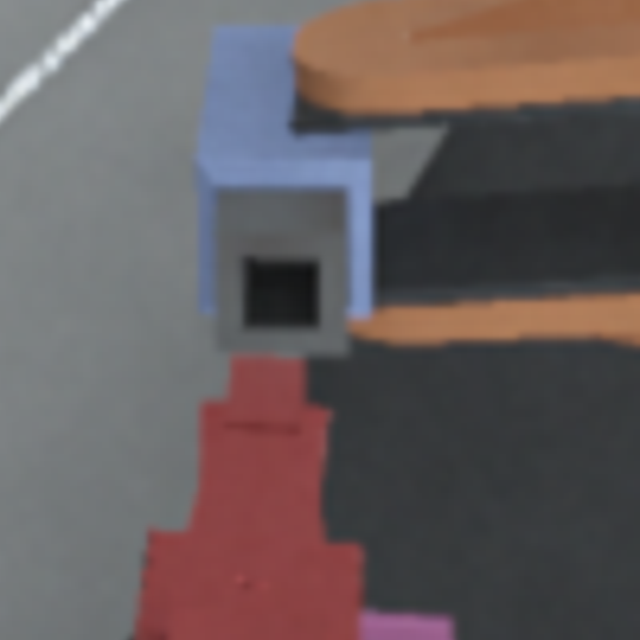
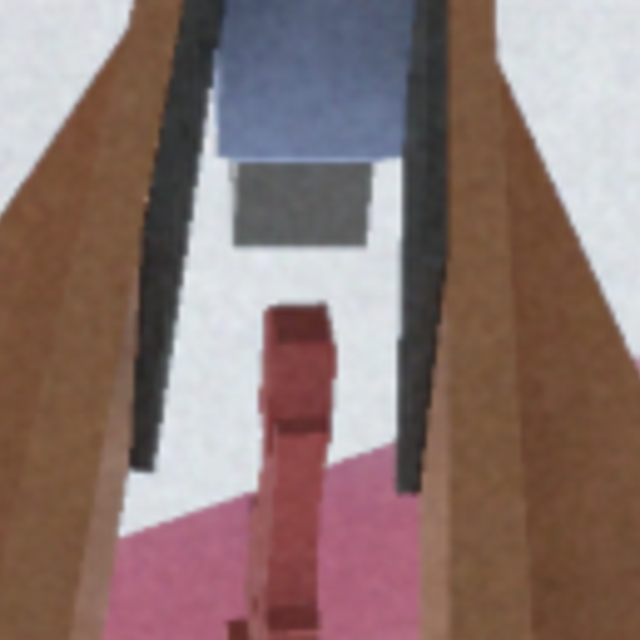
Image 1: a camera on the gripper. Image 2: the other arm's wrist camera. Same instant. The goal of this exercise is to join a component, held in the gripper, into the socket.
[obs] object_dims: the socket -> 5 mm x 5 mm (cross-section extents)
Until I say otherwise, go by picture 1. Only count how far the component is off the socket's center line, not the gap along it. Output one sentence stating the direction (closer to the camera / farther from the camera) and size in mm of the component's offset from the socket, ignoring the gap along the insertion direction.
The component is 1 mm farther from the camera.
